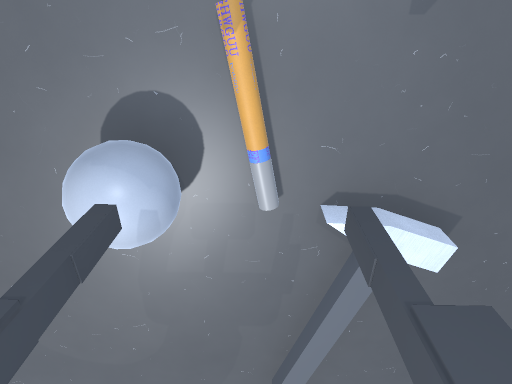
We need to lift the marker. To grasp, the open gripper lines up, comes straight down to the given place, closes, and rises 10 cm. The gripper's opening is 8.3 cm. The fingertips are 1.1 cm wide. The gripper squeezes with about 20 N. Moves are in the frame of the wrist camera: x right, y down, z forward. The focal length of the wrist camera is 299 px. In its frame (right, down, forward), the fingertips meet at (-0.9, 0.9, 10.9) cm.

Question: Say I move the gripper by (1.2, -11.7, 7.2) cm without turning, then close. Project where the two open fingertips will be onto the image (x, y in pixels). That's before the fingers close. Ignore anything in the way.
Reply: (192, 13) and (329, 13)

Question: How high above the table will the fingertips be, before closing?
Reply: 0.4 cm

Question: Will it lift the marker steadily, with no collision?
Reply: Yes
